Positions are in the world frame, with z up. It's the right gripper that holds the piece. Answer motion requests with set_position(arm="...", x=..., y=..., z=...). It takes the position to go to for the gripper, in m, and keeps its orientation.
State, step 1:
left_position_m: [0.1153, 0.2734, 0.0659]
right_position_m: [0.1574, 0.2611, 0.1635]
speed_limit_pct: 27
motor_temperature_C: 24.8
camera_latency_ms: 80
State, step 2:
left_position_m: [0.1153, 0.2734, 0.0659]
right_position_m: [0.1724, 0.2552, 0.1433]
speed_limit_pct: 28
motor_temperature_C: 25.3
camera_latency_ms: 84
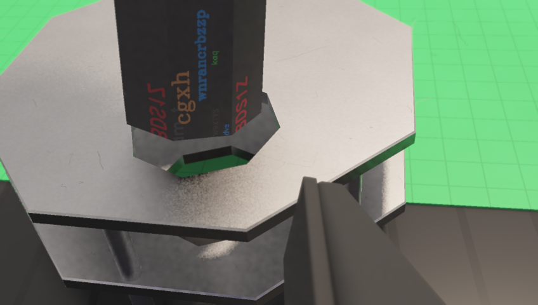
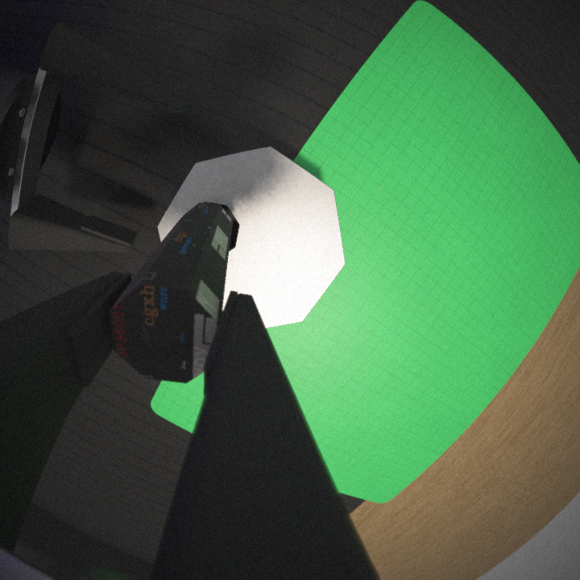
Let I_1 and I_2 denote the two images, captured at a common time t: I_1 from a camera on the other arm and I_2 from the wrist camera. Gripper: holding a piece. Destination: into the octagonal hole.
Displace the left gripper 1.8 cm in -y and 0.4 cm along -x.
set_position(arm="left", x=0.1113, y=0.2554, z=0.0659)
